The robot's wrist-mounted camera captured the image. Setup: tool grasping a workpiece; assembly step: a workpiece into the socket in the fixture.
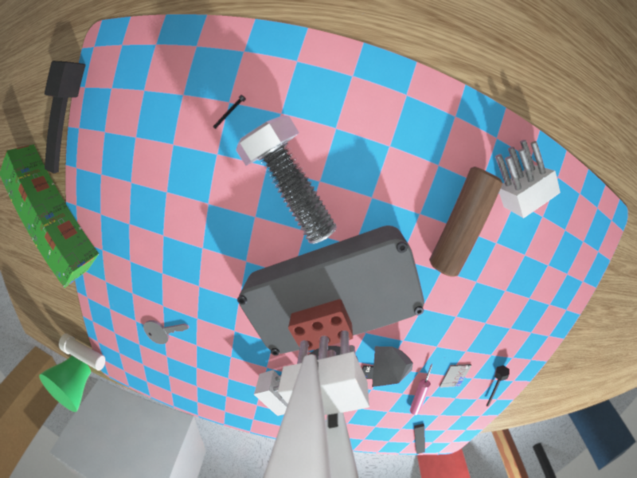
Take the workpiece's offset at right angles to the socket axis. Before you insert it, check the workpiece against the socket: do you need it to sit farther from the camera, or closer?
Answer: Farther
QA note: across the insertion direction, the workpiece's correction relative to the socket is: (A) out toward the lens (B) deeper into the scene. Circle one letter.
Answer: B
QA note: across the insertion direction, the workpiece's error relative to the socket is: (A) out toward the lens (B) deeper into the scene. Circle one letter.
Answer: A
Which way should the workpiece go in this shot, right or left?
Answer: It should go left.
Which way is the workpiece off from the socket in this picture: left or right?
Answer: right
